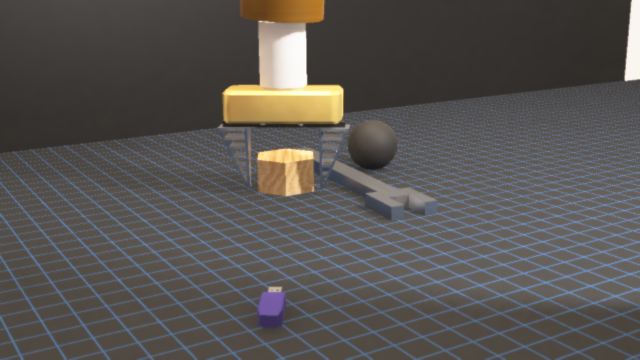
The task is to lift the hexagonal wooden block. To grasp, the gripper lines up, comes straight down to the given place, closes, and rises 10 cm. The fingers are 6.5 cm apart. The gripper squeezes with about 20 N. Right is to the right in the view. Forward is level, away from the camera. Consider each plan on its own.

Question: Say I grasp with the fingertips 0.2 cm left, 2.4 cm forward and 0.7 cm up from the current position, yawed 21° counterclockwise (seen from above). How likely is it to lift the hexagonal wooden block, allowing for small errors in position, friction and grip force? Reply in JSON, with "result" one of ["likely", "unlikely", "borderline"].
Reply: {"result": "likely"}

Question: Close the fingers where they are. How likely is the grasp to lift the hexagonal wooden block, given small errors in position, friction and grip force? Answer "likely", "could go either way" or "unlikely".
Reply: unlikely

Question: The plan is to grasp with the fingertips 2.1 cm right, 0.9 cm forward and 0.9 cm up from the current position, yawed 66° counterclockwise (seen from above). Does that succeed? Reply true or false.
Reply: false

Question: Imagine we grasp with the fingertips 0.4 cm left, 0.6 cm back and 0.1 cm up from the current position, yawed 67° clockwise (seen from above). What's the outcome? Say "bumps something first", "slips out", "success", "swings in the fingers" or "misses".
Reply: bumps something first

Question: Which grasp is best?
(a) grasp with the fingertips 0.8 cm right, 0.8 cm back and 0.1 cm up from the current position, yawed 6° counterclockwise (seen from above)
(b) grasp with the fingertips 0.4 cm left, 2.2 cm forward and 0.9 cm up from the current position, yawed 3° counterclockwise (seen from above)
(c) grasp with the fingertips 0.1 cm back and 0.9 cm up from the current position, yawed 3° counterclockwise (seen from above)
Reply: (b)

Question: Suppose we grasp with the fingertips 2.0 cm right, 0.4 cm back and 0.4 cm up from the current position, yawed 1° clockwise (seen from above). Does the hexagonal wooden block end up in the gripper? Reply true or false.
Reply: false

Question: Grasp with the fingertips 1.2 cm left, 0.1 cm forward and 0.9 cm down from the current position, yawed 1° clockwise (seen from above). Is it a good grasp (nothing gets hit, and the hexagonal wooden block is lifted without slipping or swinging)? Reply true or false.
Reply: false
